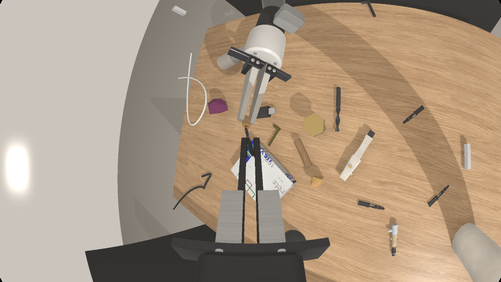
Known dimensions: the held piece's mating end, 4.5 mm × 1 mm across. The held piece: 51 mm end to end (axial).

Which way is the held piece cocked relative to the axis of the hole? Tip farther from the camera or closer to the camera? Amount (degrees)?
farther, 0.4°

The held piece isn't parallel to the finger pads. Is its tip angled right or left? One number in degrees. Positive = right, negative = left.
-8.6

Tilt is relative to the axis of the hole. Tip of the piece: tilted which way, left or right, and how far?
2.2° to the left

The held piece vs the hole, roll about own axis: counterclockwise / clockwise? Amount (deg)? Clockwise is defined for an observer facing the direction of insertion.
Hard to tell from this view: somewhere between 87.0° clockwise and 11.0° clockwise. A closer look or another angle would help.

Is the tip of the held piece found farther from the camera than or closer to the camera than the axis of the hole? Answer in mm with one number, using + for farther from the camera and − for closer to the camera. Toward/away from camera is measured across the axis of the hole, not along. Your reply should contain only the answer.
-1.2

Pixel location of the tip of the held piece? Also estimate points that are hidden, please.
[245, 126]

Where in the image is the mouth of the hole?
[246, 126]

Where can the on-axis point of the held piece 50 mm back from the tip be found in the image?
[251, 152]

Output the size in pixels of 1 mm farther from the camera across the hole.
0.7

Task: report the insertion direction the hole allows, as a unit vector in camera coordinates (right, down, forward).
[-0.11, -0.60, 0.79]

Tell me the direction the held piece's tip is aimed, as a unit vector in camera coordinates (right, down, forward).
[-0.15, -0.59, 0.79]

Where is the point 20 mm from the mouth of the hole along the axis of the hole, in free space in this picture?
[248, 135]

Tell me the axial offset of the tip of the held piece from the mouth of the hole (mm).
1.3 mm

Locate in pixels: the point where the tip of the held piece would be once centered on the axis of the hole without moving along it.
[246, 126]

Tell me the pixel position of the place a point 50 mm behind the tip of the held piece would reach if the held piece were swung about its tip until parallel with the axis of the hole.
[249, 152]

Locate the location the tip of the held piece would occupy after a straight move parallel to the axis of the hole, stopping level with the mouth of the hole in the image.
[245, 125]
